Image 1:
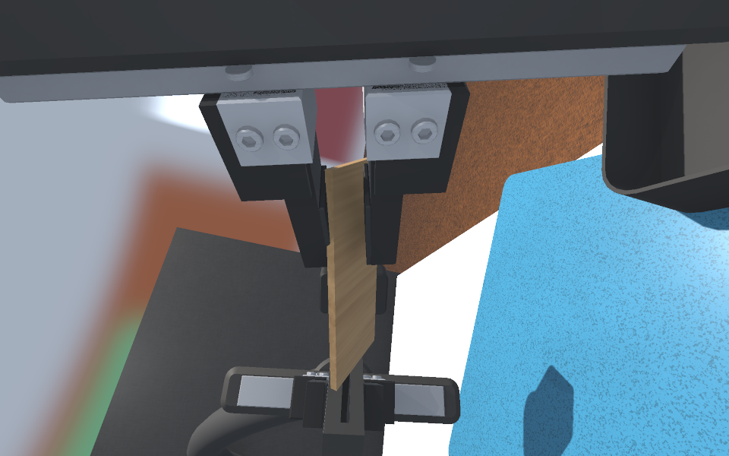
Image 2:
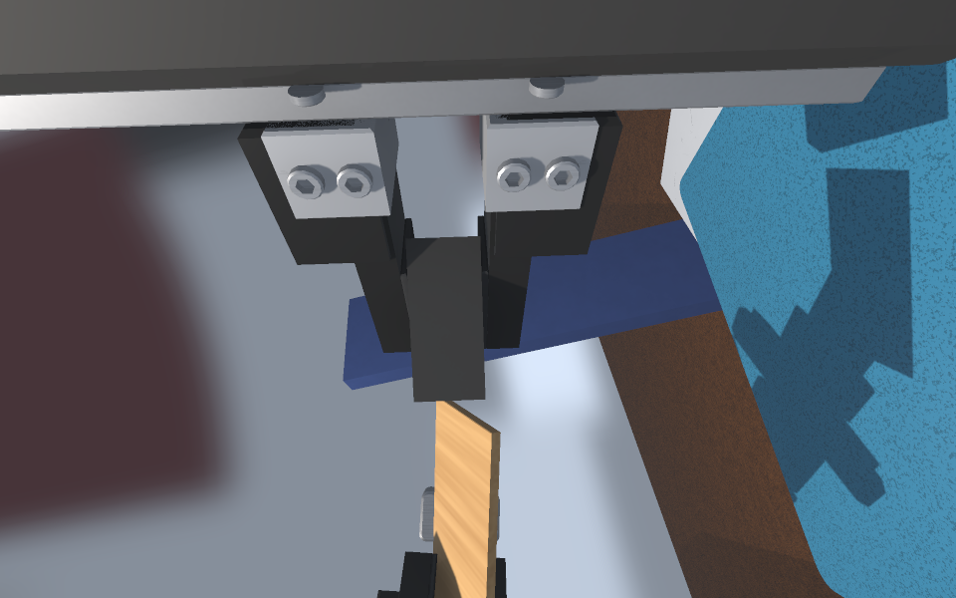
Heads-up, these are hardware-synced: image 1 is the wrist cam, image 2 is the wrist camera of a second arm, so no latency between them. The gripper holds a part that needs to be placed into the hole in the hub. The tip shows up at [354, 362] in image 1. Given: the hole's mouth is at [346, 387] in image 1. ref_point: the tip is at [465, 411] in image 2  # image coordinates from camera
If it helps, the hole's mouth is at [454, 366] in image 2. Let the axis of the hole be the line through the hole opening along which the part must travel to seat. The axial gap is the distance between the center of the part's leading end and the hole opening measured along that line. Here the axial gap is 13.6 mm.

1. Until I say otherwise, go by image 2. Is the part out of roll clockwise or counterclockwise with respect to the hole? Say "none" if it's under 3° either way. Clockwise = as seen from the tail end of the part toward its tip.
Clockwise

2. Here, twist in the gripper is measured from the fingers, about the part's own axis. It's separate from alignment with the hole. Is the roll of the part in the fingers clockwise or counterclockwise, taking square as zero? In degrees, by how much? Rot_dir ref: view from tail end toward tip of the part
Clockwise, 29°

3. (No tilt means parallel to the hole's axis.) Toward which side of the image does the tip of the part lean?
Right

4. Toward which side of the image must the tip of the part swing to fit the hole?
Left

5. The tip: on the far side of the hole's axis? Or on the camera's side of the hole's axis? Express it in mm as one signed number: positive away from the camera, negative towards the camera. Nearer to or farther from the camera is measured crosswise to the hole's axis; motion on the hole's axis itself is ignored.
-1.0
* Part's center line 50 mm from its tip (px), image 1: [355, 258]
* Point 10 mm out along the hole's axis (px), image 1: [347, 370]
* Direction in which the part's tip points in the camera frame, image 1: [-0.01, 0.93, 0.36]
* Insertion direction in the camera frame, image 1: [-0.07, 0.93, 0.36]
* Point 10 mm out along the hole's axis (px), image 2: [455, 399]
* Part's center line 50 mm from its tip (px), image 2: [460, 570]
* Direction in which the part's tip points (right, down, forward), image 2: [0.03, -0.99, -0.10]
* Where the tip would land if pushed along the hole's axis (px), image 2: [463, 366]
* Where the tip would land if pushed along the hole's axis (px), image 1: [352, 386]
